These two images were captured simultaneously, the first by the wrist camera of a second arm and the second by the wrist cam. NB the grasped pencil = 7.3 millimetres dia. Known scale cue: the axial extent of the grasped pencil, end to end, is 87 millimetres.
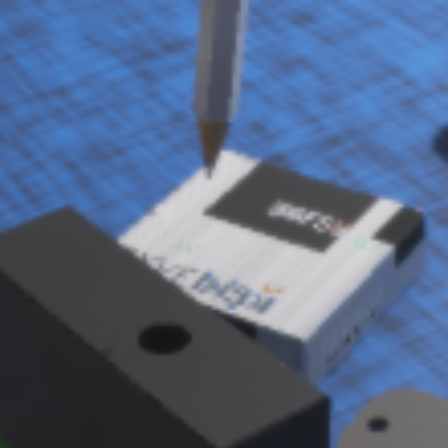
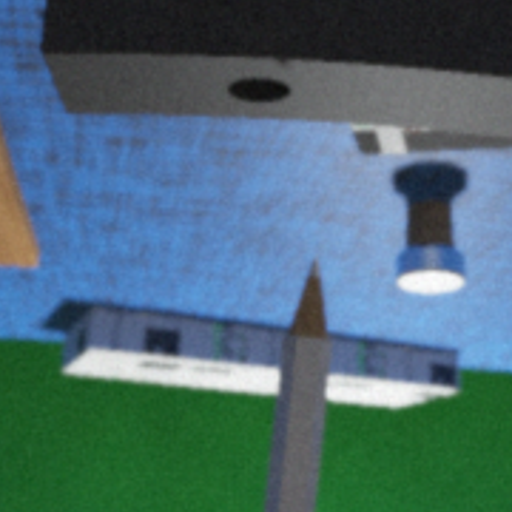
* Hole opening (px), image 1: (164, 338)
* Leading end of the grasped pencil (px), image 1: (208, 177)
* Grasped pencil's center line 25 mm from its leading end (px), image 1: (221, 38)
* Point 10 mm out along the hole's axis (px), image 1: (161, 285)
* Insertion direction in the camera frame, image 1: [-0.03, 0.87, 0.50]
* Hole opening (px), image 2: (259, 90)
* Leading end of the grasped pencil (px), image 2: (316, 257)
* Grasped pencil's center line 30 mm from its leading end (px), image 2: (294, 462)
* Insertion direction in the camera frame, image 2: [0.03, -1.00, 0.08]
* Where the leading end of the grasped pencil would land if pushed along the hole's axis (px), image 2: (318, 137)
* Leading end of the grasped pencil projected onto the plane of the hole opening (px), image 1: (211, 274)
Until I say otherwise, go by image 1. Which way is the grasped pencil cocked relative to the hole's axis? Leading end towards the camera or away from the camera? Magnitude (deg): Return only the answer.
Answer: Away, 1°
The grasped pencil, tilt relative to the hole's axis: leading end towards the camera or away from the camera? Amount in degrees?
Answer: Away, 1°
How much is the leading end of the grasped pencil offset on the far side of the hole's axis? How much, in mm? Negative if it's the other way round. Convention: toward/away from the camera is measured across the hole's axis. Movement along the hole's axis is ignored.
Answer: 17.6
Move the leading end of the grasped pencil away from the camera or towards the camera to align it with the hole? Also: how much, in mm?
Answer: Towards, 17.6 mm
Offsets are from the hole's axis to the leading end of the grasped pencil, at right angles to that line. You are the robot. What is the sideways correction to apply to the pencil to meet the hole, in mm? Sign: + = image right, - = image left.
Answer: -8.0 mm
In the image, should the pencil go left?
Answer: Yes
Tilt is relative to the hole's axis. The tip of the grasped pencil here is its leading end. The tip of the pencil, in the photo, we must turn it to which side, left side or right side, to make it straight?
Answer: right
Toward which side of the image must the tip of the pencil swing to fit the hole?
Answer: Right
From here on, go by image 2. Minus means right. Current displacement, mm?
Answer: -8.5 mm
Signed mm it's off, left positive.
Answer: -8.5 mm
